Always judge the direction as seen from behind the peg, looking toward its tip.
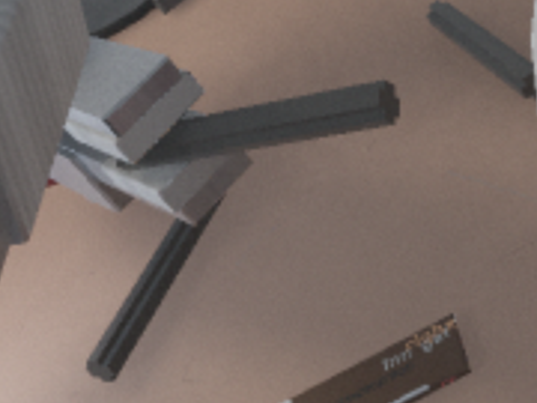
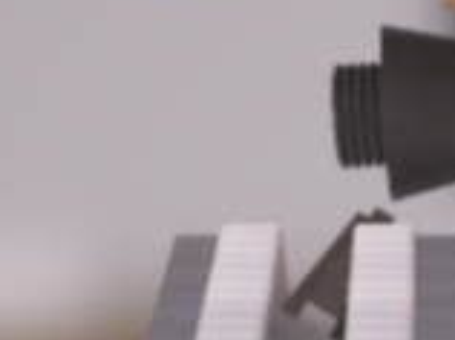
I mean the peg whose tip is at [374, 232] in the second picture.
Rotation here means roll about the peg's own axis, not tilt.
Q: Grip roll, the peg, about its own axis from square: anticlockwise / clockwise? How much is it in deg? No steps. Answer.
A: 30.4° clockwise

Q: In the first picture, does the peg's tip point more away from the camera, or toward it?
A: toward
